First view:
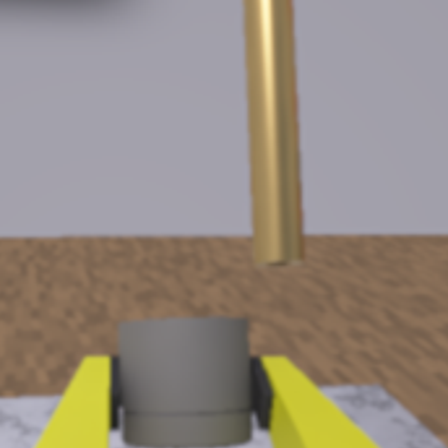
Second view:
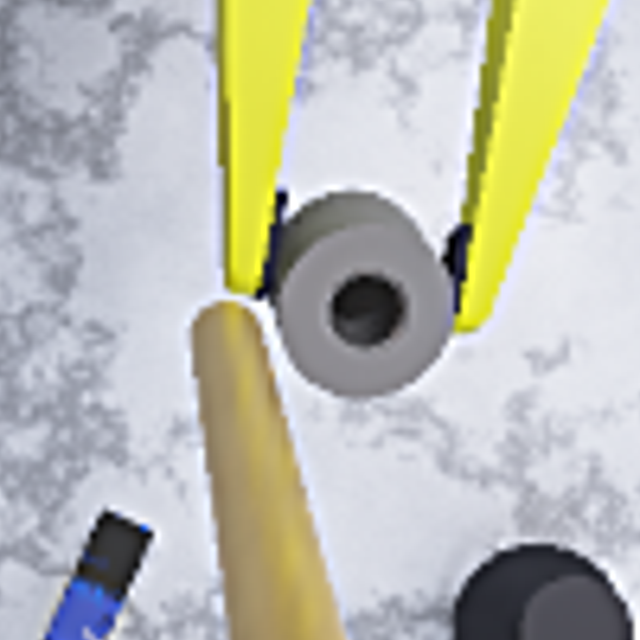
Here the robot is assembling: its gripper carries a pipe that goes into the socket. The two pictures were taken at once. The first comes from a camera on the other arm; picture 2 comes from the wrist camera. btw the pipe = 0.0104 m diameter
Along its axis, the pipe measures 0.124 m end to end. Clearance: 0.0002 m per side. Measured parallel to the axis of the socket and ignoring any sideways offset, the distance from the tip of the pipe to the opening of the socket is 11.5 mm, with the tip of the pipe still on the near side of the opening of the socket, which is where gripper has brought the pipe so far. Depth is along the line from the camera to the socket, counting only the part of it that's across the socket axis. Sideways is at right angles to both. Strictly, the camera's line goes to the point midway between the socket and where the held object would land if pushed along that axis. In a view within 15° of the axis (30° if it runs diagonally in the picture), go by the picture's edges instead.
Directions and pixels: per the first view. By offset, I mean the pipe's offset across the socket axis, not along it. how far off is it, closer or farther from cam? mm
farther, 7 mm

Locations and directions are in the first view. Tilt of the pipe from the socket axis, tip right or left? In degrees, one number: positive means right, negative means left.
0

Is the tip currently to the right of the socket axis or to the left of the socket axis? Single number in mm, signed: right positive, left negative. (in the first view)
+20

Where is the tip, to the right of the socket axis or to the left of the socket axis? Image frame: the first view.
right

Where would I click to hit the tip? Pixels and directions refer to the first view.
(279, 264)

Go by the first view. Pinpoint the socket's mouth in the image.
(182, 321)

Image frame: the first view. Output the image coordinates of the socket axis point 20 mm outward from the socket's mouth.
(179, 222)

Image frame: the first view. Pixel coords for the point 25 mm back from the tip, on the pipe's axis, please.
(274, 145)

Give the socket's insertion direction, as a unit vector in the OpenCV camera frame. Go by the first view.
[0.03, 1.00, -0.05]

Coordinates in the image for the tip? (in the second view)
(226, 336)

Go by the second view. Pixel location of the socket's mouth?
(366, 314)

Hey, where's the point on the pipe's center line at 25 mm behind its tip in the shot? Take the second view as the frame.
(237, 394)

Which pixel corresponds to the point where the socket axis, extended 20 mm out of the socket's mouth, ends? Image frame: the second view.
(385, 355)

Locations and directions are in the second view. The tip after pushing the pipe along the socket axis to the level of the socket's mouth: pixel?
(221, 313)

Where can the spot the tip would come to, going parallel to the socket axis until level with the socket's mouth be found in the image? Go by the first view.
(281, 319)

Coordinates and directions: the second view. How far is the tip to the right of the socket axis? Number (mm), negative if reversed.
-20
